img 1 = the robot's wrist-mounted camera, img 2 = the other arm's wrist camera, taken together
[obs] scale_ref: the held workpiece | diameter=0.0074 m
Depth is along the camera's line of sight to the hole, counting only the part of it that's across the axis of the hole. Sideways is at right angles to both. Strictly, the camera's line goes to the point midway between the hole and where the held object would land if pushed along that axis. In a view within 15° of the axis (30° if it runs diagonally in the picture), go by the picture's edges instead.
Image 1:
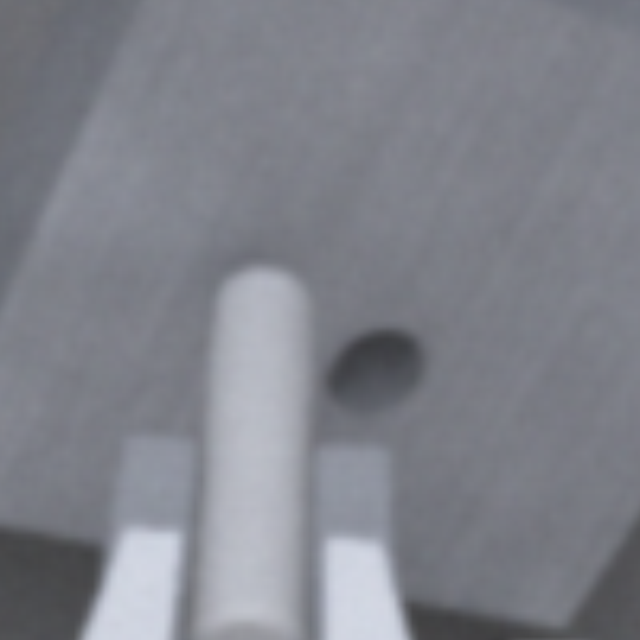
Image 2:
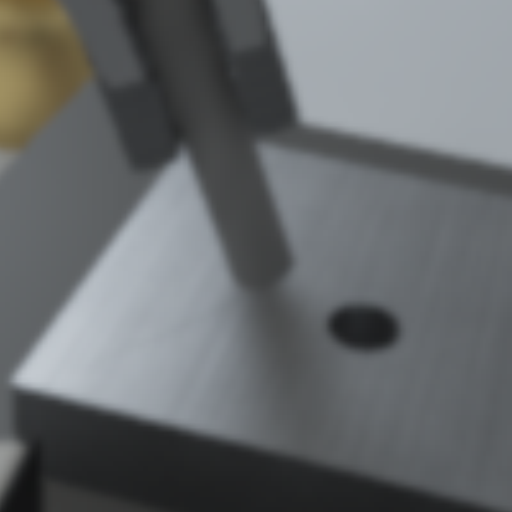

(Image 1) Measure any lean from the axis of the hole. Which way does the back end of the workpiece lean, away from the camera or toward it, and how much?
Toward the camera, 9.6 degrees.
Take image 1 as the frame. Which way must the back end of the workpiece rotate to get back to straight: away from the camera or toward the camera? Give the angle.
Away from the camera, 9.6°
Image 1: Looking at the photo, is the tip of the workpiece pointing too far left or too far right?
It's pointing too far right.
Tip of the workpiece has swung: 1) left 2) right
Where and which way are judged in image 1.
2
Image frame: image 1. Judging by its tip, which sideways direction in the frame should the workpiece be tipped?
Left
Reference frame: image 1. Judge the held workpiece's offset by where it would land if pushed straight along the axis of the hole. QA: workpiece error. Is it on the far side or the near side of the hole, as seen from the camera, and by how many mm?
Near side, 12.5 mm
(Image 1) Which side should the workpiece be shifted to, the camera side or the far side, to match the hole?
The far side, 12.5 mm.
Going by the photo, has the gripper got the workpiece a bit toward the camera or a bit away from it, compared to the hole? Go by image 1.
A bit toward the camera, 12.5 mm.
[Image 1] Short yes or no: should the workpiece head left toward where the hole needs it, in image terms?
No
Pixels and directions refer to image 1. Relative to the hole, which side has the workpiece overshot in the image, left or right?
Left
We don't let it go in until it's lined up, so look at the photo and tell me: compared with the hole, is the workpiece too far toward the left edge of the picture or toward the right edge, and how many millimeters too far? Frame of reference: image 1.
Toward the left edge, 4.9 mm
